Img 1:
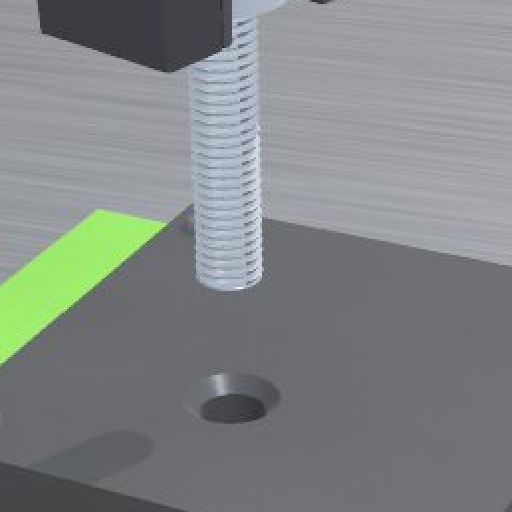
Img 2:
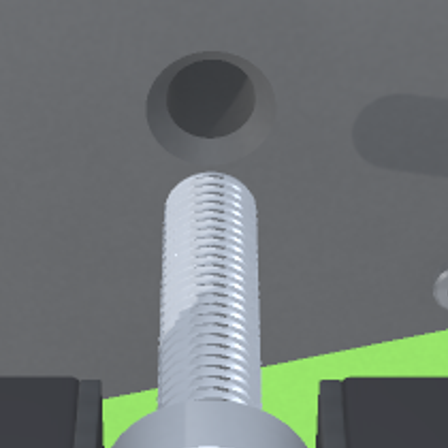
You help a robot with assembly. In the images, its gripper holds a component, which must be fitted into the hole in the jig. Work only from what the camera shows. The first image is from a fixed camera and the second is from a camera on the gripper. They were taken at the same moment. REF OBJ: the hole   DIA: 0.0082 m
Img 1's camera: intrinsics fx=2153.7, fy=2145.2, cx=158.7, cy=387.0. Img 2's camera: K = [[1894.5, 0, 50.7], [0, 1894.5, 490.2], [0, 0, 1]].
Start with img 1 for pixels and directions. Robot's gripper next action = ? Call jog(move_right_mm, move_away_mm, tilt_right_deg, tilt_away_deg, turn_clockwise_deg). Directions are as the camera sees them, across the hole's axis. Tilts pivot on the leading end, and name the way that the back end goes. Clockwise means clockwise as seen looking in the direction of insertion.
jog(-0.1, 0.1, 0, 0, 0)
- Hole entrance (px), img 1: (232, 397)
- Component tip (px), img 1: (229, 277)
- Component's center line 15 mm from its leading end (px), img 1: (226, 161)
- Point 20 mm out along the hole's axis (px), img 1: (228, 251)
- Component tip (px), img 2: (210, 209)
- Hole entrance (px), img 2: (210, 109)
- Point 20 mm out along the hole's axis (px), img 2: (210, 233)
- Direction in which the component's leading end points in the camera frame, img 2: [0.06, -0.66, 0.74]
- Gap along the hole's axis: 16.5 mm
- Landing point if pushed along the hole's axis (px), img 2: (210, 108)
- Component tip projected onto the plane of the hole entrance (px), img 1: (232, 398)
